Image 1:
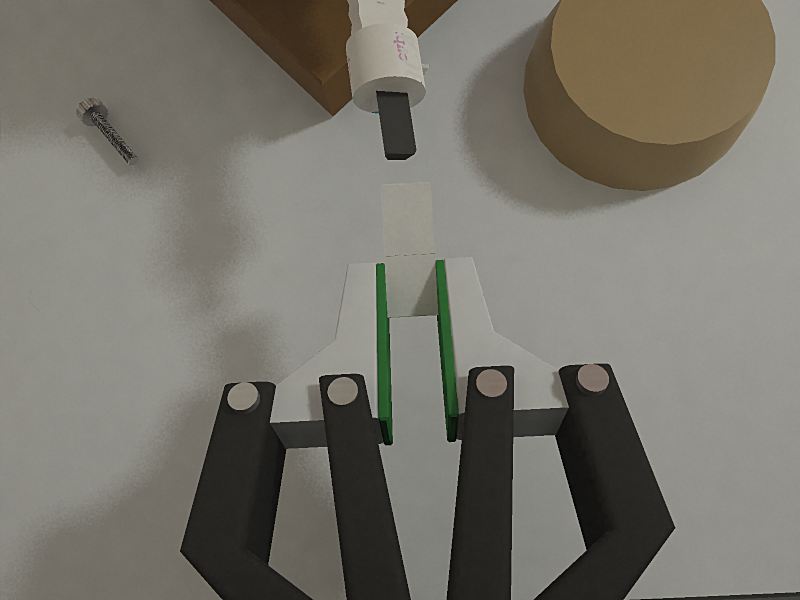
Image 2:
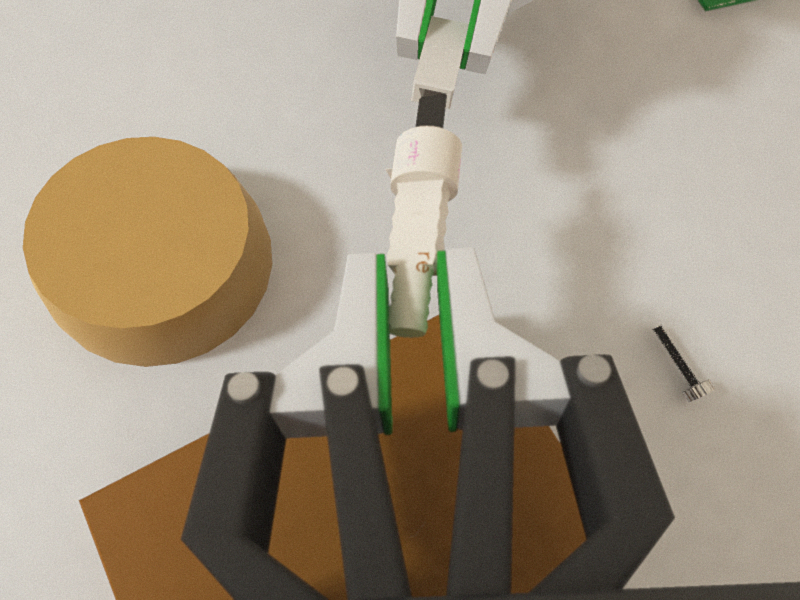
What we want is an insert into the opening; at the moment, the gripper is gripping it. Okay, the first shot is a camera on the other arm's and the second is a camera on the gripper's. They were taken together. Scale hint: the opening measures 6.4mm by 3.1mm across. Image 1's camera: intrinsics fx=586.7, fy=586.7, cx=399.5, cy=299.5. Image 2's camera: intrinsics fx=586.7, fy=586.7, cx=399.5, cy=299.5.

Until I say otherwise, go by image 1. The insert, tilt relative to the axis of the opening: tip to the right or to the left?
right
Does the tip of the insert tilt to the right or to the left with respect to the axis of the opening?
right
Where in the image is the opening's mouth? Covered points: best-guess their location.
[405, 186]
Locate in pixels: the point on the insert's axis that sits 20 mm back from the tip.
[383, 56]
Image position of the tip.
[398, 156]
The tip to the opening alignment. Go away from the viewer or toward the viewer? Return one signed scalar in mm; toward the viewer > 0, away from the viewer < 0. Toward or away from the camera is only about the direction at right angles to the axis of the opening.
-3.2
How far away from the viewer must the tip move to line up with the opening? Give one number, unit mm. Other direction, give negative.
3.2
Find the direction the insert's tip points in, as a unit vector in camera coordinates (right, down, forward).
[0.14, 0.97, -0.19]
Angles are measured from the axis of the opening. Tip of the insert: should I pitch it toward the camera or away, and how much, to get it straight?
Away, 9°
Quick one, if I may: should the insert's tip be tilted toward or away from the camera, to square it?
Away
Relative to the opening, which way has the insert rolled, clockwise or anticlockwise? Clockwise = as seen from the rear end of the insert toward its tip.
anticlockwise
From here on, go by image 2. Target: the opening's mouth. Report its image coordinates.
[431, 96]
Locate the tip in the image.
[435, 99]
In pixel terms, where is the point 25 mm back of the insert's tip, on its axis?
[422, 200]
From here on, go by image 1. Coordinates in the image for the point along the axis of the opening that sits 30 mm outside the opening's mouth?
[396, 25]
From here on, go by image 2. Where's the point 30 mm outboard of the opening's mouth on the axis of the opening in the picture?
[406, 198]
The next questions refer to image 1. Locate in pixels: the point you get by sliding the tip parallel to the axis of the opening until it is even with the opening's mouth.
[399, 182]
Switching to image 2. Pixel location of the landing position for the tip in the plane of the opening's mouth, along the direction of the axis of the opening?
[438, 85]
